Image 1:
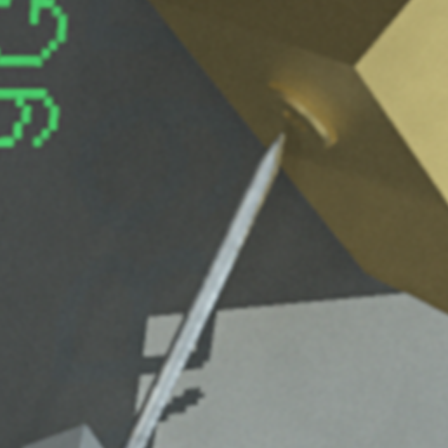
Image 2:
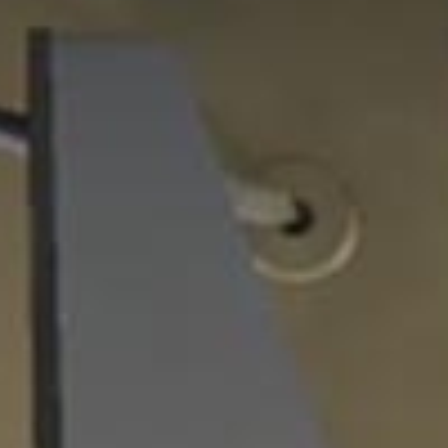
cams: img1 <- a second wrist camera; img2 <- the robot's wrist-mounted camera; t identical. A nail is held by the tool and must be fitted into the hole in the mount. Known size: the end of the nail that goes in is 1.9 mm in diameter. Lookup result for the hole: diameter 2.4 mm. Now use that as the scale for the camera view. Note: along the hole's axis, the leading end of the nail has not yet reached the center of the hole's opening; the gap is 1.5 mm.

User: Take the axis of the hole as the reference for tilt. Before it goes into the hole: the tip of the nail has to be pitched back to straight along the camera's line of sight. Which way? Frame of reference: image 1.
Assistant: Away from the lens
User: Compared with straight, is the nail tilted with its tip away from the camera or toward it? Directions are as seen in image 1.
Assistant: It's tilted with its tip toward the camera.
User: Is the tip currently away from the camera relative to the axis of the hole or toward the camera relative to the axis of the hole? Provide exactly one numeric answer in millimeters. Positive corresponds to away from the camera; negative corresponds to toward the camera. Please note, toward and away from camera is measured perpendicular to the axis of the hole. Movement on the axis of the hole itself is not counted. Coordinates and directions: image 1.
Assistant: -0.1
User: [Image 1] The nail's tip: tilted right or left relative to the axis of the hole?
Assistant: left
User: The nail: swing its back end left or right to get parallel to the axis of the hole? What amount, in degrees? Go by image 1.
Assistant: left, 15°
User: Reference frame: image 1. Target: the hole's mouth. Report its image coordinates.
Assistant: x=295, y=121
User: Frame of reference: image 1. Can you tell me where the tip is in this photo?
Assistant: x=283, y=133
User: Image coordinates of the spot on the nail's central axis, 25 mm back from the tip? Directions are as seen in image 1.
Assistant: x=158, y=394
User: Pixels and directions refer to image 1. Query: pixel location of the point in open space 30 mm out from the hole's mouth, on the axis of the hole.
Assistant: x=70, y=388
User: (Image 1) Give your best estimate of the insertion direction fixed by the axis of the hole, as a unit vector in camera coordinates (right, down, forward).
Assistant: [0.64, -0.76, -0.04]
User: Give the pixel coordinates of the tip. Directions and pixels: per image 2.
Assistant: x=295, y=214
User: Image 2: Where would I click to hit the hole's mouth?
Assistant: x=295, y=218
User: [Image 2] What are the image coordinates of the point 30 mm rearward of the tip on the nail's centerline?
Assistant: x=51, y=141
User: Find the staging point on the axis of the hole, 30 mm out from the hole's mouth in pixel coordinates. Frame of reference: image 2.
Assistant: x=240, y=132
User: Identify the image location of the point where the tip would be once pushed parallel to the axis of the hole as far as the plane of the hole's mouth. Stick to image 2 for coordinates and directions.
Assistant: x=297, y=218
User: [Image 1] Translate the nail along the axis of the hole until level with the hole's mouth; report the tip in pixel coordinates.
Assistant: x=294, y=120
